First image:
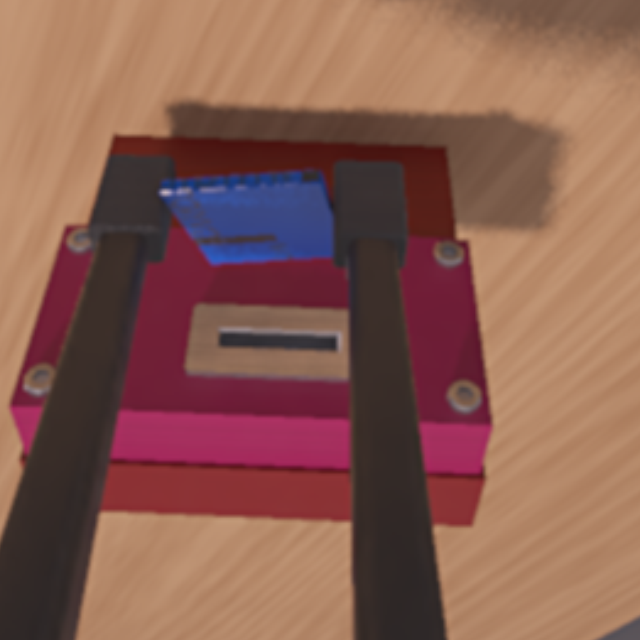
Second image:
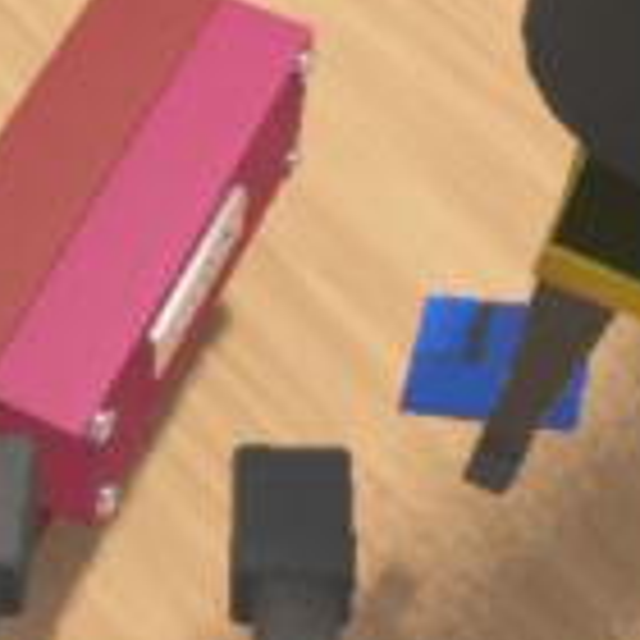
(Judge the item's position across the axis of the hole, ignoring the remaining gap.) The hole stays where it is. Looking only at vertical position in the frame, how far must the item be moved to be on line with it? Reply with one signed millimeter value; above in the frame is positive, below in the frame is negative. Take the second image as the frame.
-4.1 mm
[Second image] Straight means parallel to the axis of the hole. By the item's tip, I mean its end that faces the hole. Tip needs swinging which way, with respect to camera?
Toward the camera.
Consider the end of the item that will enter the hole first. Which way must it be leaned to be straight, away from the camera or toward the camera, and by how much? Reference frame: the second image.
Toward the camera, 13.1°
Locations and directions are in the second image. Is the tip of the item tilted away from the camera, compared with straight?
Yes
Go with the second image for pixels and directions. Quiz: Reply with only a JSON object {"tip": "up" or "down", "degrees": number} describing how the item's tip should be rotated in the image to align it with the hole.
{"tip": "up", "degrees": 16.8}
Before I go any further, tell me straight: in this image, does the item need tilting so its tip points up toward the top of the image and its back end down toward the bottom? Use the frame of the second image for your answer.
Yes
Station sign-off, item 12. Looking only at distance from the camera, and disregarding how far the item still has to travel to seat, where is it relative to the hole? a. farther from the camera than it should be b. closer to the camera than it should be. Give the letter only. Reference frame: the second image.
b
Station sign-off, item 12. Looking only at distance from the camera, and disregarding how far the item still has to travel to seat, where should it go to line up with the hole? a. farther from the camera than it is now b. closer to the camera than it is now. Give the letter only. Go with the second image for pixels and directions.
a
